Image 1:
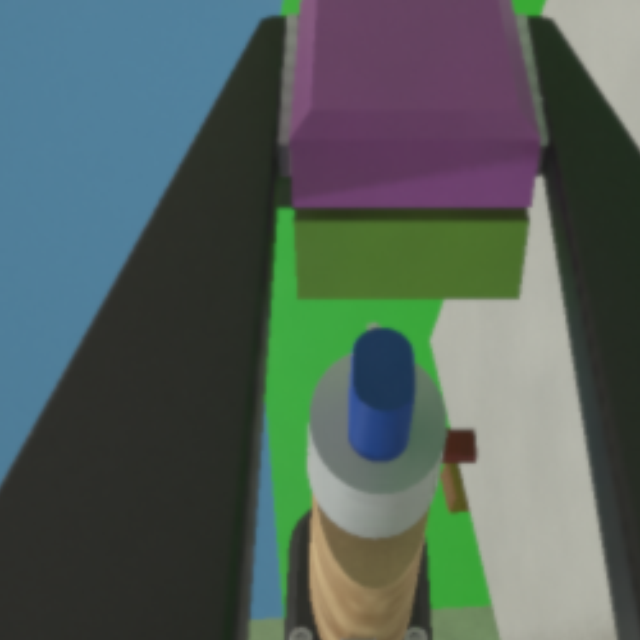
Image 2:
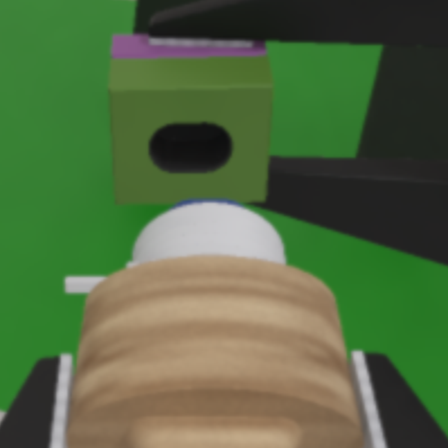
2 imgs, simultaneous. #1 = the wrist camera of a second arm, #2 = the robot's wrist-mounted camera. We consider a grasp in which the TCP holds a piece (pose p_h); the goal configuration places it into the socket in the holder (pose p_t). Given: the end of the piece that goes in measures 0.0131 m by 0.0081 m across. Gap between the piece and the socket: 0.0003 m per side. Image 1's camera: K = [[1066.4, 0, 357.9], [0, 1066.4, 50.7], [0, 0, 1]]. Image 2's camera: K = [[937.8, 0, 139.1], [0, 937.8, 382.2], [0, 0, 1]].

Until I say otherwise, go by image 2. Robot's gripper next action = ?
Tilt the piece's tail end 3° farther from the camera, pivoting on its tip. Move the piece 2.0 mm left and 1.8 mm farther from the camera. Then guide it straight in.
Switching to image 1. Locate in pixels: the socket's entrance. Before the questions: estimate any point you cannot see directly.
(403, 206)
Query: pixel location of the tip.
(383, 367)
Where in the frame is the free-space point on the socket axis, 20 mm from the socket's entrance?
(399, 322)
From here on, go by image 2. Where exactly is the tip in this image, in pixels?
(207, 221)
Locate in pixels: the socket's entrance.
(190, 148)
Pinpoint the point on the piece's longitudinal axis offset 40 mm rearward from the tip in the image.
(211, 389)
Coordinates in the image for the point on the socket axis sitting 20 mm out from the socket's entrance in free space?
(193, 210)
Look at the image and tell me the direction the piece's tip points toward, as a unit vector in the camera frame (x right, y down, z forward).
[0.04, -0.64, 0.77]
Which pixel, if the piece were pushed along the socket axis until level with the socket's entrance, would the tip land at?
(201, 138)
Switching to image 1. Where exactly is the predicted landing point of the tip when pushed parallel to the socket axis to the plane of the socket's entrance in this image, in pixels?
(387, 218)
